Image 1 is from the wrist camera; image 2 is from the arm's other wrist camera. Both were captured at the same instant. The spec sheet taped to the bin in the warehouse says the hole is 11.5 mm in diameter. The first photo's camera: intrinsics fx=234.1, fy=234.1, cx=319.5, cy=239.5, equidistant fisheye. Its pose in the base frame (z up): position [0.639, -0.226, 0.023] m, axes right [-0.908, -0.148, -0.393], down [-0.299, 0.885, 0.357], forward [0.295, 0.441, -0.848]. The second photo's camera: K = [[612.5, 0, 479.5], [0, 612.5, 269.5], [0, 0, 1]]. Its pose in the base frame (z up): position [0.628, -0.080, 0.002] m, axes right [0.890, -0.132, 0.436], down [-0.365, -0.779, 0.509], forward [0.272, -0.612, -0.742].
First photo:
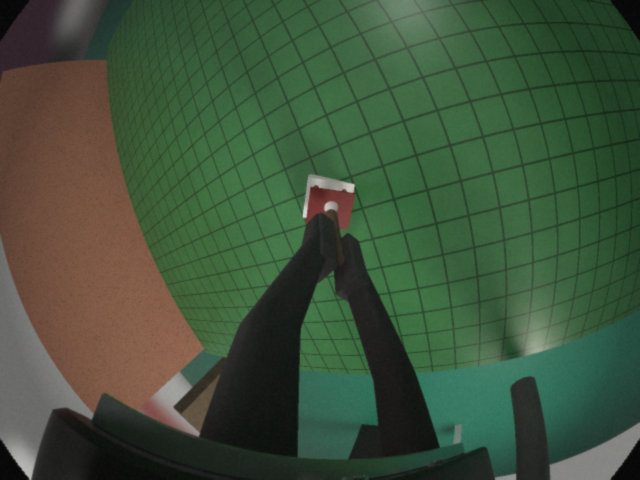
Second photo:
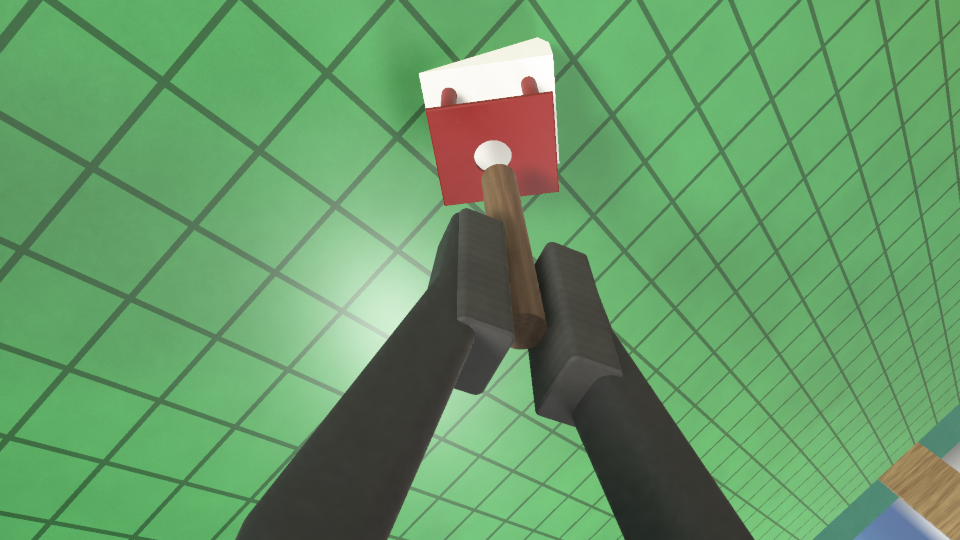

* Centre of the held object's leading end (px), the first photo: (331, 215)
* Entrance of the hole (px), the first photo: (331, 207)
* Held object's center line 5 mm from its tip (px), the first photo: (331, 217)
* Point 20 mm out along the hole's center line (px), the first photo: (333, 216)
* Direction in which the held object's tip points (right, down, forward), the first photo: [0.01, -0.46, 0.89]
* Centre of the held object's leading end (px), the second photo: (498, 179)
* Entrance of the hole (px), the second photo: (493, 157)
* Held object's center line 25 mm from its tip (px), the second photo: (506, 227)
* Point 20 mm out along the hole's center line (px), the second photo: (495, 191)
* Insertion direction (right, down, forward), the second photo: [-0.02, -0.62, 0.79]
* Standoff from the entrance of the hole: 14.9 mm
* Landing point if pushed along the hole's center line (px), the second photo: (496, 154)
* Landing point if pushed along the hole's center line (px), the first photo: (329, 208)
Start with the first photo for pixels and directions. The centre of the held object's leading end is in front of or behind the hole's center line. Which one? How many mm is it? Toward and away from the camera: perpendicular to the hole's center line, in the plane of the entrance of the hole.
0.4 mm behind
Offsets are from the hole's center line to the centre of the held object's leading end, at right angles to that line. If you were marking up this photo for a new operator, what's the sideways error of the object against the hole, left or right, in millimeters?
Left, 1.4 mm
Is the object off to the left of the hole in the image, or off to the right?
It's off to the left.
